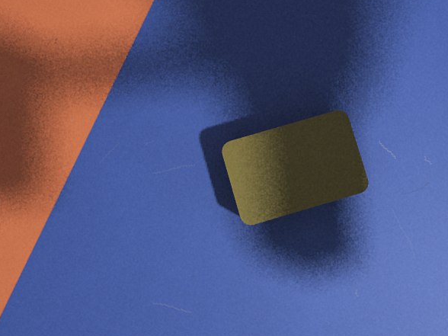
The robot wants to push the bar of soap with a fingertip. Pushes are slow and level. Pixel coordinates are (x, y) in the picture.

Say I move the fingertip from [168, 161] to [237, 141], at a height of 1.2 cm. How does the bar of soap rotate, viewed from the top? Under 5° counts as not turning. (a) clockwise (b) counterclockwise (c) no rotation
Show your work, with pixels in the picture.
In the picture, it goes mostly right.
The center of mass is at [293, 166].
The push's line passes above the center of mass.
Pushing right, above the center of mass, turns it clockwise.
Answer: a
